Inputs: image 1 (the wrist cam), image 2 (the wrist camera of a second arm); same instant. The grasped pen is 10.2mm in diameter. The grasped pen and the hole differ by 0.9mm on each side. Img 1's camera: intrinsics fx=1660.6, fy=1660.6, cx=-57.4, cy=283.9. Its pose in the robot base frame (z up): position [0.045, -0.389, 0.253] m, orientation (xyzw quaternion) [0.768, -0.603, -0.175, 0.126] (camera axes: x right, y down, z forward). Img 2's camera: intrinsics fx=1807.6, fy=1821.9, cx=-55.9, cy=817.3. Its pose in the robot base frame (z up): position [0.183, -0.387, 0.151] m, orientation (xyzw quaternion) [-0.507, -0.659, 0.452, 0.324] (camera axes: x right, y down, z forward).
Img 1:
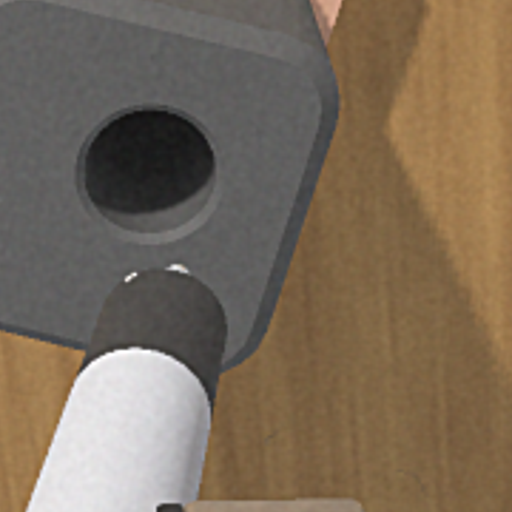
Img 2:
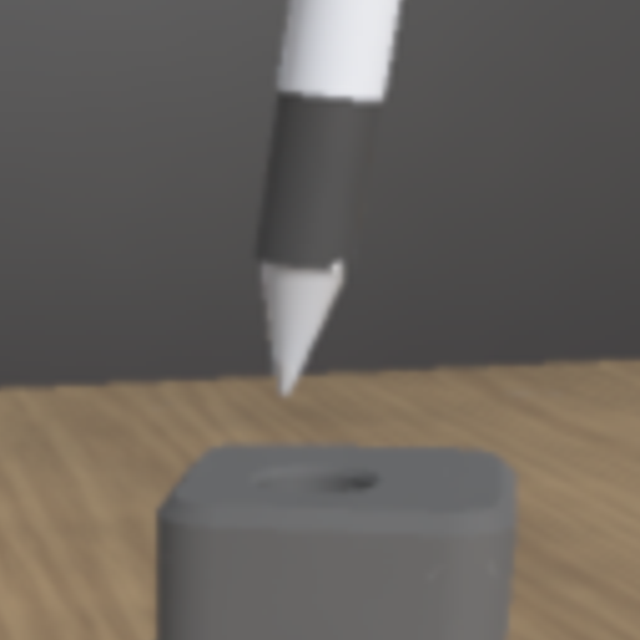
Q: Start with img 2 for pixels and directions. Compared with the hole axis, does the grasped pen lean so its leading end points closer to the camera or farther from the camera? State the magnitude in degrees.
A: Farther, 1°
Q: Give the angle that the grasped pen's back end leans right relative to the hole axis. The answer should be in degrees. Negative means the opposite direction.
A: 7
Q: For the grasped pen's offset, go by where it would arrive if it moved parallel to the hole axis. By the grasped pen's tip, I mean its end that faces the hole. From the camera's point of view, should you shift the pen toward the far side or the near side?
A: The near side
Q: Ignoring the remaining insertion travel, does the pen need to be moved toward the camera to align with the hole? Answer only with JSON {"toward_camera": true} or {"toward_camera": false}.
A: {"toward_camera": true}
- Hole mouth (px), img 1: (149, 175)
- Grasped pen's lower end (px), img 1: (178, 269)
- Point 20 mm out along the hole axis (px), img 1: (148, 262)
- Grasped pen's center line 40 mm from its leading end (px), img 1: (118, 486)
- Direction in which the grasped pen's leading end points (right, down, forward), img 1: [0.23, -0.36, 0.90]
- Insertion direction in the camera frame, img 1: [0.12, -0.40, 0.91]
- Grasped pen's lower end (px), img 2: (283, 393)
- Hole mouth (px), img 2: (314, 478)
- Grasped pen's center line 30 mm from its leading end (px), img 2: (331, 83)
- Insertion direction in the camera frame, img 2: [0.03, 0.92, 0.38]
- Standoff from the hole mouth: 8 mm
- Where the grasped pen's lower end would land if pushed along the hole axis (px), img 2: (280, 467)
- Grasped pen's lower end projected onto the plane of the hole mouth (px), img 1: (177, 236)
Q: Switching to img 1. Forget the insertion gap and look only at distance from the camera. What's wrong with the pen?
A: Too far from the camera.
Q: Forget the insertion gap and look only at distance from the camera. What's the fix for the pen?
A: Move it toward the camera.
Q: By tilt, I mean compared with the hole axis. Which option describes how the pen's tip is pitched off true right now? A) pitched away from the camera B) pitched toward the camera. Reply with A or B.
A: A
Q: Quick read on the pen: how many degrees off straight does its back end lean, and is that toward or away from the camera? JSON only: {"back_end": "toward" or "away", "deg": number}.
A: {"back_end": "toward", "deg": 2}
